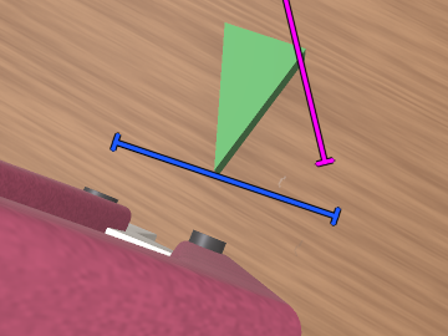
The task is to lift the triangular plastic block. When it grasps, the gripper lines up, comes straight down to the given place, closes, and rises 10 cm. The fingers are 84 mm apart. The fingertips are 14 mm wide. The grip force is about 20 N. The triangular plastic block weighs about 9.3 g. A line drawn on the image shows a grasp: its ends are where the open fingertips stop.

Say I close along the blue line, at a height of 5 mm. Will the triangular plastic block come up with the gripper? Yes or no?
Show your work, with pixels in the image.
Open fingertips: [115, 142] and [335, 216]
Way in: clear.
The fingers overlap it by 8 mm from their tips.
Width at the pads: 2 mm
Once gripped, the pads press on it about 15° from head-on.
Weight: about 9.3 g
Center of mass: [249, 84], 32 mm horizontally from the middle of where it's gripped
The pads can hold that.
Answer: Yes
